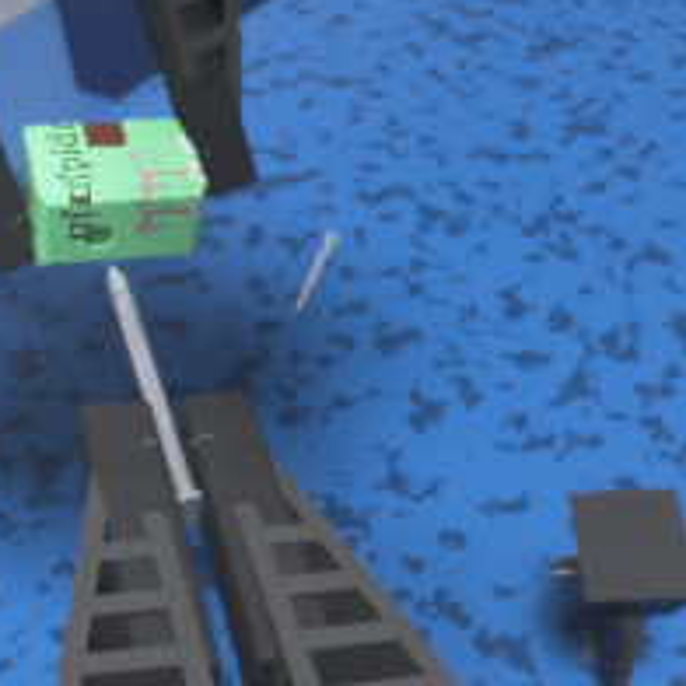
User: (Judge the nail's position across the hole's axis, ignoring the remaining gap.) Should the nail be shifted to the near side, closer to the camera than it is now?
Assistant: No

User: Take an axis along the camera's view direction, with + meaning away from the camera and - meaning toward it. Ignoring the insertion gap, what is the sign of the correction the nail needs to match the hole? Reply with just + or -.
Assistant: +

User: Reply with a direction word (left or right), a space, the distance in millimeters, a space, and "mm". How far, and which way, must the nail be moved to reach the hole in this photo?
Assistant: left 1 mm

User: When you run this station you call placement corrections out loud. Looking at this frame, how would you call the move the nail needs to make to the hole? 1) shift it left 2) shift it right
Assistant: 1

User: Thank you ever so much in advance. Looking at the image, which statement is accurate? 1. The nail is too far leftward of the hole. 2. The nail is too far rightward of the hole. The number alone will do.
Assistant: 2

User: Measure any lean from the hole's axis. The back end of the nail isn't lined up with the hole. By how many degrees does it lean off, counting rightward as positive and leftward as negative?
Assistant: +3°

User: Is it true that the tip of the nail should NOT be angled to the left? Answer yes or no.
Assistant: yes
